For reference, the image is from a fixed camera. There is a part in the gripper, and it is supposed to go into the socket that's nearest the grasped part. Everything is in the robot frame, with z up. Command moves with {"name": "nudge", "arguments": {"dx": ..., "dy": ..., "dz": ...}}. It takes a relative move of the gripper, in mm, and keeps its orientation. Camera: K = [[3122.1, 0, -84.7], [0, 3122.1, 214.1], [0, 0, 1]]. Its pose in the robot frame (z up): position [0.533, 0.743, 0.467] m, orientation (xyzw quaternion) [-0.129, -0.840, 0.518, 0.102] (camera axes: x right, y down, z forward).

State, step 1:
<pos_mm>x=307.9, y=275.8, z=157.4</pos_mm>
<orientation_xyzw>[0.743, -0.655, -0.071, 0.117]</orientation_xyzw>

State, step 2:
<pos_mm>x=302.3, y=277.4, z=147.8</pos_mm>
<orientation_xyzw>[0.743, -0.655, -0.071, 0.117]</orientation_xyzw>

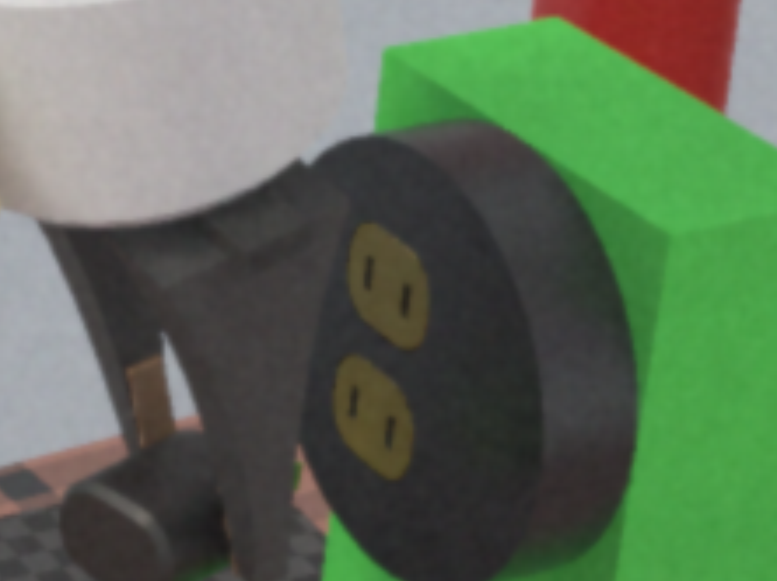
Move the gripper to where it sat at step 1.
{"name": "nudge", "arguments": {"dx": 5.6, "dy": -1.6, "dz": 9.6}}

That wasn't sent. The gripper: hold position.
{"name": "nudge", "arguments": {"dx": 0.0, "dy": 0.0, "dz": 0.0}}
